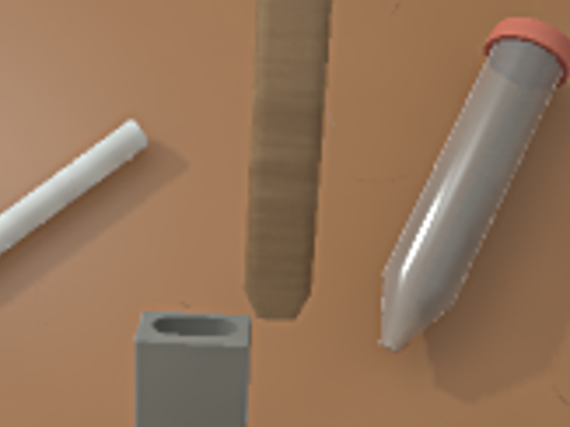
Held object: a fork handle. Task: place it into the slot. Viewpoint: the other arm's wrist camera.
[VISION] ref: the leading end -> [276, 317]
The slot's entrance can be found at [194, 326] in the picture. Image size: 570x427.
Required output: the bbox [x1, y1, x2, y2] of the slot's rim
[152, 316, 237, 336]

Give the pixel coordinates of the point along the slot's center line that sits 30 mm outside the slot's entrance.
[199, 118]

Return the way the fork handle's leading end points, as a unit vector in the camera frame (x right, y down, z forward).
[-0.05, 0.93, 0.37]

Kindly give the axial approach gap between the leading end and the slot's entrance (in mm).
2 mm

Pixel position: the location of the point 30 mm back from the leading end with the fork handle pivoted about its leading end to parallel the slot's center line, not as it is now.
[288, 106]

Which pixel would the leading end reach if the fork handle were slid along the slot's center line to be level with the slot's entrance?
[275, 330]

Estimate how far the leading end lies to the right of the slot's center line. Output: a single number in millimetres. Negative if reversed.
12

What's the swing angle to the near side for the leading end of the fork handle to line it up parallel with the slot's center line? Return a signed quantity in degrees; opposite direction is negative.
-2

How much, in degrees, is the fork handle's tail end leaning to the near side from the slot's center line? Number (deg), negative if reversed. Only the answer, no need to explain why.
-2

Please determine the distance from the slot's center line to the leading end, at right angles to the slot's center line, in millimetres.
12 mm
